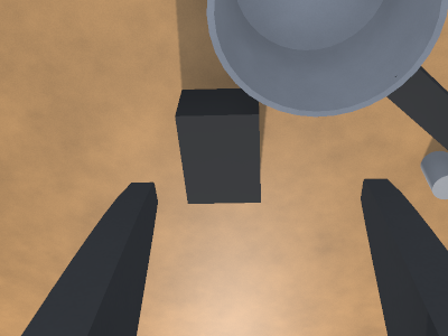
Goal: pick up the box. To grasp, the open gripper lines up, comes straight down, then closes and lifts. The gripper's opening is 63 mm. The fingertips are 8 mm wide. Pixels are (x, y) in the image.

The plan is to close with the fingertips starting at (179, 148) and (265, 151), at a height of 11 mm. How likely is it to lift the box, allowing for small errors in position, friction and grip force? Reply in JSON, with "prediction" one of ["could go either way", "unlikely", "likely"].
{"prediction": "likely"}
